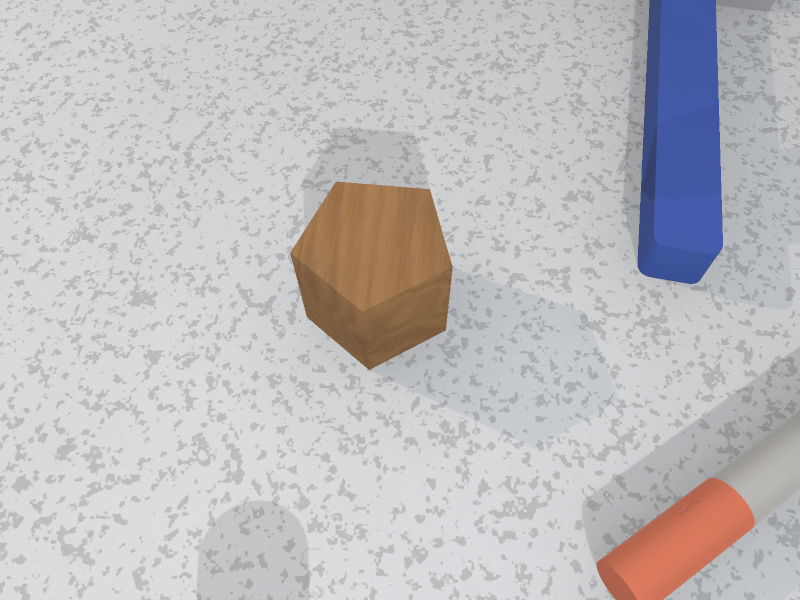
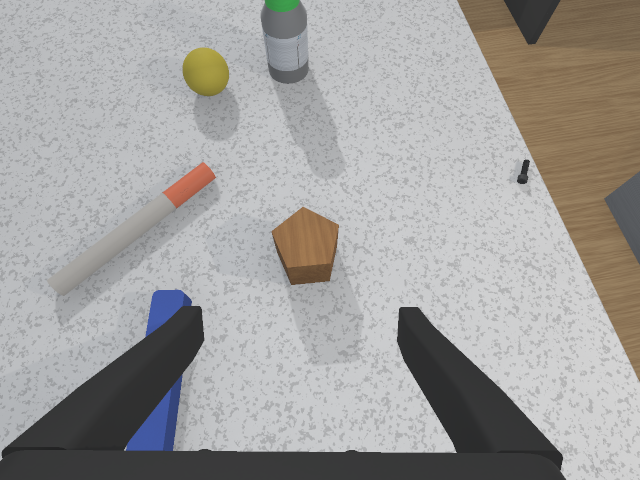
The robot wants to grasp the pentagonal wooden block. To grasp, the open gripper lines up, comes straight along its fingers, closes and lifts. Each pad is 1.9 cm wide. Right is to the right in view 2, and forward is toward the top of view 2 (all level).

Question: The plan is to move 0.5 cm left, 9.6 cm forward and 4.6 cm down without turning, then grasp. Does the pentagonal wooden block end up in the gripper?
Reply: No

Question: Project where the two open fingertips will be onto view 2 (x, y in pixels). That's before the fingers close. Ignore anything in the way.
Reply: (231, 194) and (366, 194)

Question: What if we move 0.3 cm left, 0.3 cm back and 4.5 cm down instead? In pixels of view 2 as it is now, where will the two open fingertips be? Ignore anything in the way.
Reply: (219, 346) and (379, 347)

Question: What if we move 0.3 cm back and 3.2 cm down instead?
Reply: (219, 342) and (387, 343)

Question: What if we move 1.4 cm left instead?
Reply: (173, 324) and (368, 325)
